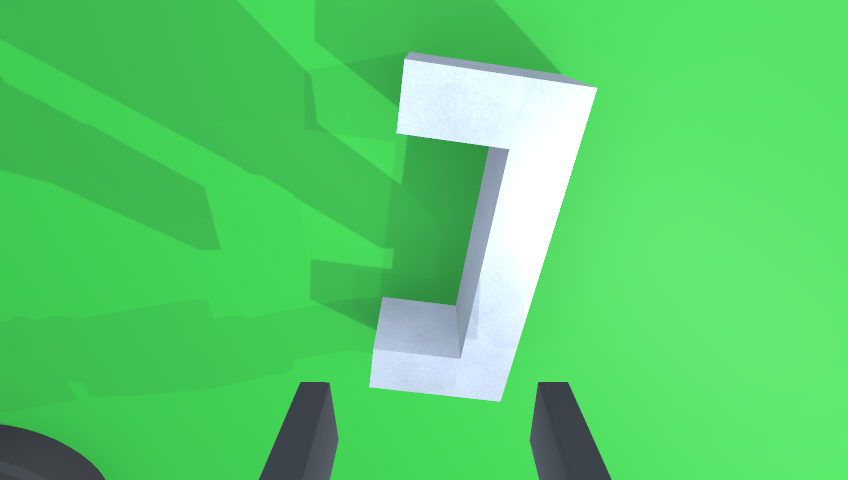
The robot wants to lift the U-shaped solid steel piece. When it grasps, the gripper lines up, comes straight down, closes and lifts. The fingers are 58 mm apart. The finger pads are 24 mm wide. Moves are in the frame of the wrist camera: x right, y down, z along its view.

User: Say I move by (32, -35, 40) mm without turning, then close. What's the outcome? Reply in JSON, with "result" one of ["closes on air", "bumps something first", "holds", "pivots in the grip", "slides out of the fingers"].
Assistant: {"result": "holds"}

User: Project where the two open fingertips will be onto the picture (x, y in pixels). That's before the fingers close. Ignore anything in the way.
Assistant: (437, 279) and (588, 278)

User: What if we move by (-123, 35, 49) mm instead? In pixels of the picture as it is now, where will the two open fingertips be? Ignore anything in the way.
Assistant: (60, 448) and (200, 449)

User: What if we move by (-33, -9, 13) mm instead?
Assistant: (241, 367) and (420, 367)
